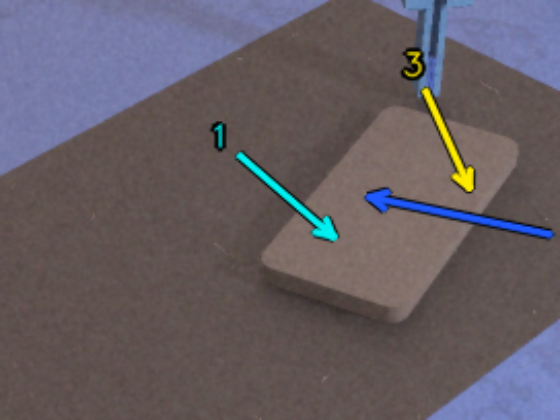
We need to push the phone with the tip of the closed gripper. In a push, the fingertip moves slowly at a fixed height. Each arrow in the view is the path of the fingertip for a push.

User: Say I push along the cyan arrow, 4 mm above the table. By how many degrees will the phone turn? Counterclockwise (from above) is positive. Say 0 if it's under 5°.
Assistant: 20
